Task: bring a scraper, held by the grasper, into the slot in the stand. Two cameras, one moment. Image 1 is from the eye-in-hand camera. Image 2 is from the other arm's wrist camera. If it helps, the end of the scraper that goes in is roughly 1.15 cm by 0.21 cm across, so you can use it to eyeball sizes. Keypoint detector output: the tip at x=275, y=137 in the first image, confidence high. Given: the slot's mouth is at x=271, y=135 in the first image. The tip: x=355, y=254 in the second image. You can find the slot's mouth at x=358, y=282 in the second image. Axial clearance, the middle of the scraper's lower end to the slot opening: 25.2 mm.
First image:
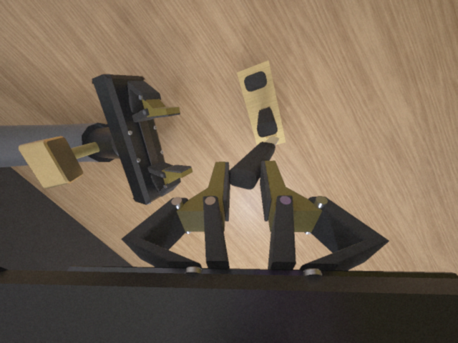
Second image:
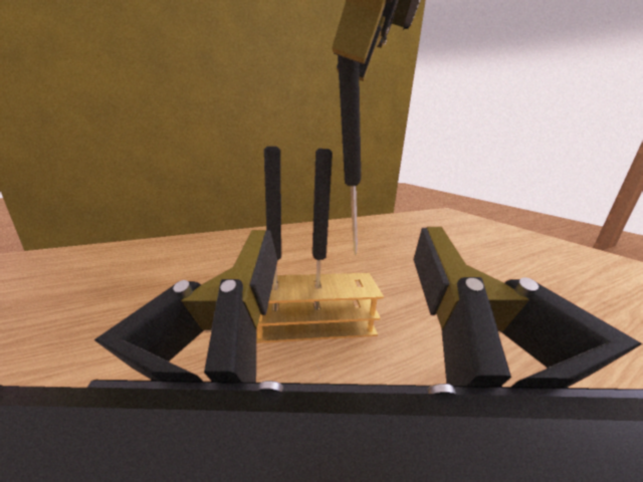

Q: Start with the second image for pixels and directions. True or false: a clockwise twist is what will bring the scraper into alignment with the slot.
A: False
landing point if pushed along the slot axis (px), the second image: x=353, y=280
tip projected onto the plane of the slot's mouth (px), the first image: x=274, y=132
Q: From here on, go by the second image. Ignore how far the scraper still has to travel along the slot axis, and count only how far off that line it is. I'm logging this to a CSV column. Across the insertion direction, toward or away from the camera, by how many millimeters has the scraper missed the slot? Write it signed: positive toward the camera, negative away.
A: -3.6
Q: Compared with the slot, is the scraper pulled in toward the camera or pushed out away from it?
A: Pushed out
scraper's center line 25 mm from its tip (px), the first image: x=272, y=140
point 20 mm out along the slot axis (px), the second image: x=360, y=262
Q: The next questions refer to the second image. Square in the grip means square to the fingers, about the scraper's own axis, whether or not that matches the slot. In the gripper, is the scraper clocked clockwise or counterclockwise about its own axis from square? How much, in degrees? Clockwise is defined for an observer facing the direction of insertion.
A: Unclear from this view: probably between 24° clockwise and 4° counterclockwise. I'd look again from closer, or from another side.
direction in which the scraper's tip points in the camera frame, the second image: [0.10, 0.85, 0.52]
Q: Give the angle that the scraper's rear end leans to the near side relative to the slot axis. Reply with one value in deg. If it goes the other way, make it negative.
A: +11
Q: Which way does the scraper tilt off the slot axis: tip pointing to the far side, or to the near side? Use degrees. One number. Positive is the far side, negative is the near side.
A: +11
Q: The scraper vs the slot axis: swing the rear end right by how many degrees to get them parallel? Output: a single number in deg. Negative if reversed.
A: +6
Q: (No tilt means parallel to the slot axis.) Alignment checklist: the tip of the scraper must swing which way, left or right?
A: left
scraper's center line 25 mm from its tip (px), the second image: x=354, y=229
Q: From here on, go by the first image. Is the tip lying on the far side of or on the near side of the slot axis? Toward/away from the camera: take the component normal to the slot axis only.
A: near side
